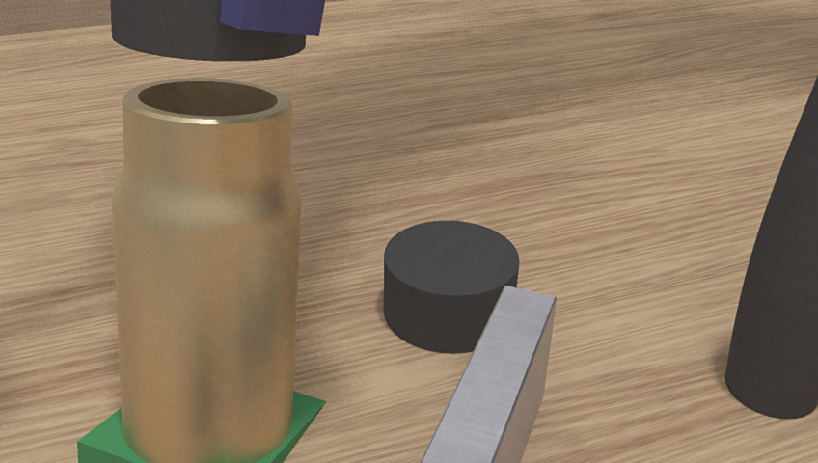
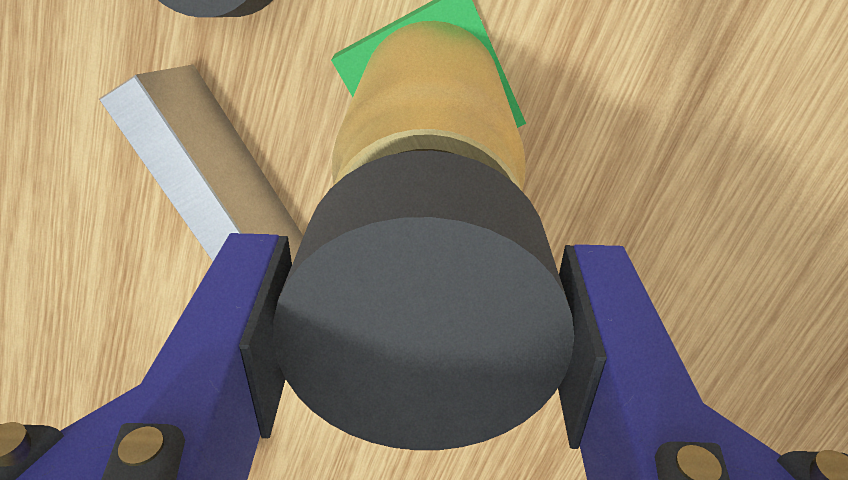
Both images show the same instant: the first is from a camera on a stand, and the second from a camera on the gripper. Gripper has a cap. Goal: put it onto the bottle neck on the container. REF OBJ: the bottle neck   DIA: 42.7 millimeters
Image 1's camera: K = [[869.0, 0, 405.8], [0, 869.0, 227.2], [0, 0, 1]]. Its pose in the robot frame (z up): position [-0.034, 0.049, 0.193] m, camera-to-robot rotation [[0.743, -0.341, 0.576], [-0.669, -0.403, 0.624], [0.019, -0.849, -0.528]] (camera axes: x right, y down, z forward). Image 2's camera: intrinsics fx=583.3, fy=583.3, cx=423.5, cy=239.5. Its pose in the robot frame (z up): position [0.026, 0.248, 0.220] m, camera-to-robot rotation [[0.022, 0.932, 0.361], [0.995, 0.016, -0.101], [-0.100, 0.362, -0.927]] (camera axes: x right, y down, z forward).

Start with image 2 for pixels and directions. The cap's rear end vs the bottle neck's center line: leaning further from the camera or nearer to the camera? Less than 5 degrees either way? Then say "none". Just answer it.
none
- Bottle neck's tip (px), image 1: [208, 97]
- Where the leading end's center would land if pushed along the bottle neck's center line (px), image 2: [426, 227]
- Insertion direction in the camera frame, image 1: [-0.09, 0.92, 0.38]
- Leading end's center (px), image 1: [211, 40]
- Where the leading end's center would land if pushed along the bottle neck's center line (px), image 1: [211, 97]
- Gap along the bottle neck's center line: 14.5 mm
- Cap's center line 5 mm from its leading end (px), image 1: [211, 20]
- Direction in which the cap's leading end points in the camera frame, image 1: [-0.09, 0.92, 0.38]
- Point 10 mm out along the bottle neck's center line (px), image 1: [208, 58]
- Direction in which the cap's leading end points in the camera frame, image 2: [0.02, -0.51, 0.86]
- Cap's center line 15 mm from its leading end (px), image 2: [424, 311]
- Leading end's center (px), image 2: [425, 264]
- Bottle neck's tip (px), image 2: [426, 225]
